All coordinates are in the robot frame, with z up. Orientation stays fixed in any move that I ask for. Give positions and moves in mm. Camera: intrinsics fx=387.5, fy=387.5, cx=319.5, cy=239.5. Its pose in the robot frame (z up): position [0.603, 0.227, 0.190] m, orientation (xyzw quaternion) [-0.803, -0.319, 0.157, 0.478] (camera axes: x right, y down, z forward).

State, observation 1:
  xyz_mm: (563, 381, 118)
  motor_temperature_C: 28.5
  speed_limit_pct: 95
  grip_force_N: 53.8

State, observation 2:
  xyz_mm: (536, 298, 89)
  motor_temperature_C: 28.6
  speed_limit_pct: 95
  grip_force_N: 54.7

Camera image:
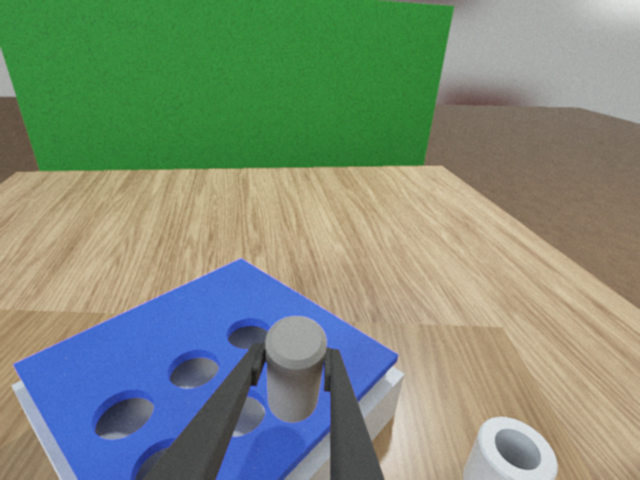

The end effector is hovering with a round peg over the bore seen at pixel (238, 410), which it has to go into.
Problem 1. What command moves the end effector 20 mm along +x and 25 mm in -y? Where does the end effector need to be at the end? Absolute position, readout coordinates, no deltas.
(556, 273, 89)
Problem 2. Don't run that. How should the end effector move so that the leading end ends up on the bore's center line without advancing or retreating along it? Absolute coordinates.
(517, 285, 89)
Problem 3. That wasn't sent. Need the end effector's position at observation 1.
(563, 381, 118)
